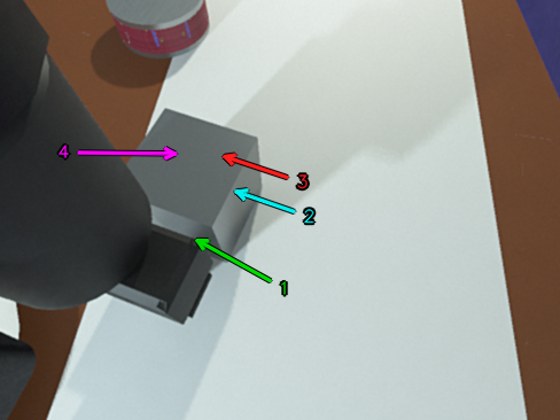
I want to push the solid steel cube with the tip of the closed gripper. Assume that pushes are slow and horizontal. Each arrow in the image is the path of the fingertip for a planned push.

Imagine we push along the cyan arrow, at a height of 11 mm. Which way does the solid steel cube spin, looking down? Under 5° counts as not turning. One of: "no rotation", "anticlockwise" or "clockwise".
anticlockwise

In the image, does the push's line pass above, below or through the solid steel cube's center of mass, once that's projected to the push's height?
Above it

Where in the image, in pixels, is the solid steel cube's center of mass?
[197, 188]

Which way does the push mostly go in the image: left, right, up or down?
left

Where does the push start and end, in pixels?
From [293, 211] to [236, 191]
